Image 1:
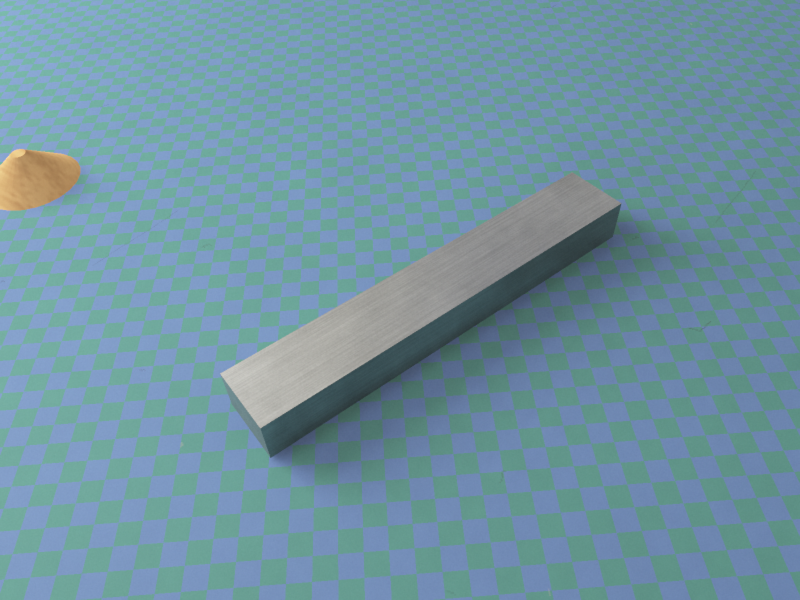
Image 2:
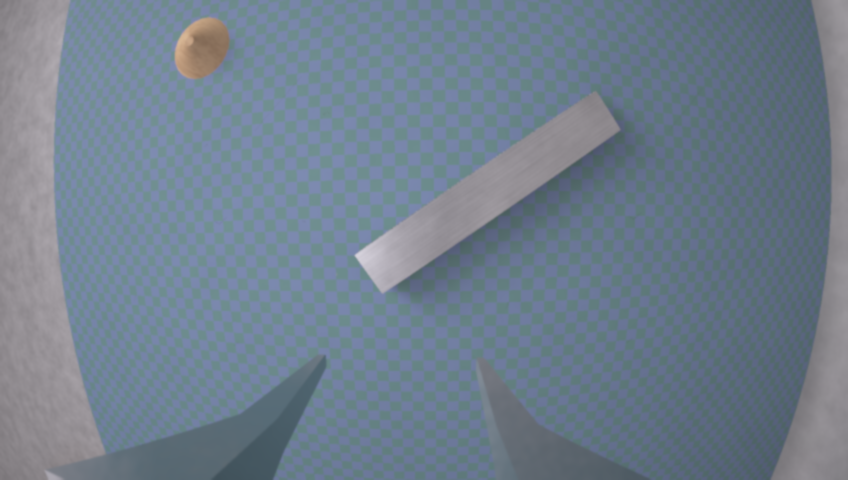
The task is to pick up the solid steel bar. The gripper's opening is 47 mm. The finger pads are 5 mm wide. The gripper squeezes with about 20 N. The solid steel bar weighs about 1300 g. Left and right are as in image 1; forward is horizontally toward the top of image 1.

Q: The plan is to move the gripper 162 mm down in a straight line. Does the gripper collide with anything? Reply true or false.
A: false
